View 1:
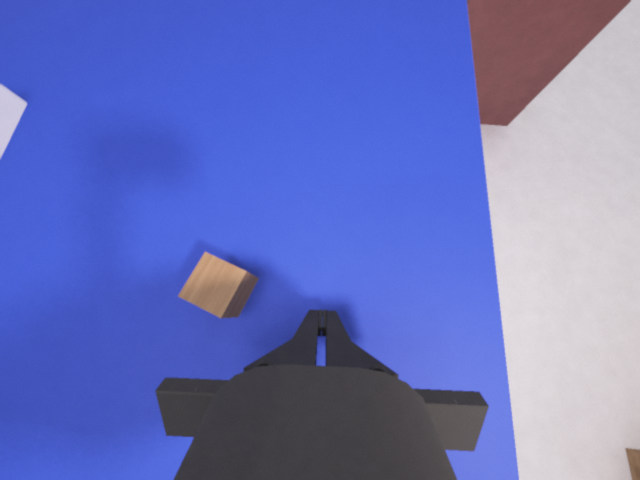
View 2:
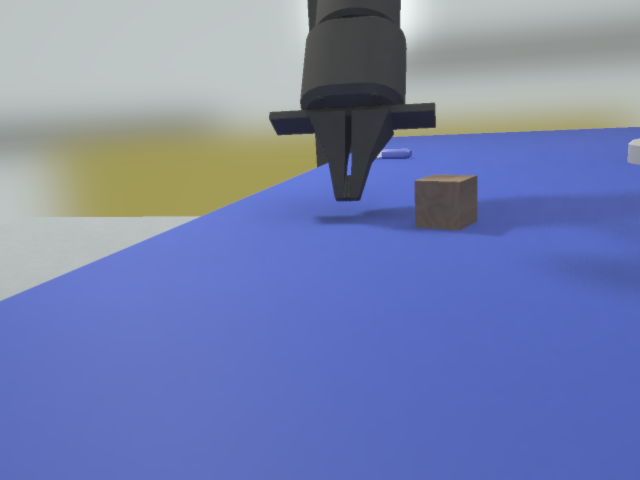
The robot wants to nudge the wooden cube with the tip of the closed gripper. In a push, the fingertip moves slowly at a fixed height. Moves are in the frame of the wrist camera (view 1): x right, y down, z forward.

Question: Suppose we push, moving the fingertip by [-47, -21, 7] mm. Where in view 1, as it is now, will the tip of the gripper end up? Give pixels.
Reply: [243, 274]

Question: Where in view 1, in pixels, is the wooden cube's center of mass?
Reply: [222, 286]

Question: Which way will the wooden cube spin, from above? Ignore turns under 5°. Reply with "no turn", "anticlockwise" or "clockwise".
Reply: anticlockwise

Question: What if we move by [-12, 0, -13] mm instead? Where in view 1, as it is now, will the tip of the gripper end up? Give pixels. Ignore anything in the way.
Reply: [298, 320]

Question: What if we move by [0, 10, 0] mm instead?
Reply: [322, 331]

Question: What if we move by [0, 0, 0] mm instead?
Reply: [322, 314]

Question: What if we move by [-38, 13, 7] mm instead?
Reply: [259, 332]

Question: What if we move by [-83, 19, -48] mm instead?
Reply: [98, 406]
